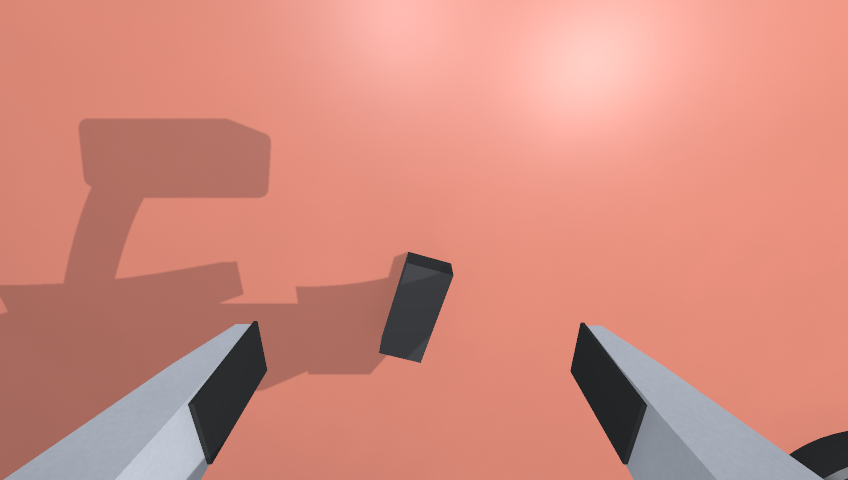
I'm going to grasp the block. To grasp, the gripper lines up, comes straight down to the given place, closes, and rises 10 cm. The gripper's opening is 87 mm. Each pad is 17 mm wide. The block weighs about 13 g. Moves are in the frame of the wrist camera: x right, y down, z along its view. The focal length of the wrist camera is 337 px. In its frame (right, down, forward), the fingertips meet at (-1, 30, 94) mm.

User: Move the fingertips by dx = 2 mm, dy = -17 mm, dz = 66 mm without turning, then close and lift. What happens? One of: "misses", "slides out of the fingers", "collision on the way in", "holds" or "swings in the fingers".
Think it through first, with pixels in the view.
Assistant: Open fingertips: (334, 267) and (517, 268)
Their height above the table: 5 mm
Way in: clear.
The fingers overlap it by 8 mm from their tips.
Width at the pads: 24 mm
Once gripped, the pads press on it about 10° from head-on.
Weight: about 13 g
Center of mass: (414, 308), 21 mm horizontally from the middle of where it's gripped
The pads can hold that.
Answer: holds

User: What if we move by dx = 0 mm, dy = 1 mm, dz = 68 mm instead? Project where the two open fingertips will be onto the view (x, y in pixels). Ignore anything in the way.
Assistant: (330, 304) and (511, 305)

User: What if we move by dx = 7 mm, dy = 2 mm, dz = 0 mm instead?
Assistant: (289, 351) and (600, 352)

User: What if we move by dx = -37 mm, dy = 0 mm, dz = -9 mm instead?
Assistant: (98, 357) and (446, 359)

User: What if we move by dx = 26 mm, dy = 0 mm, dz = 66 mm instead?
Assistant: (383, 302) and (566, 303)
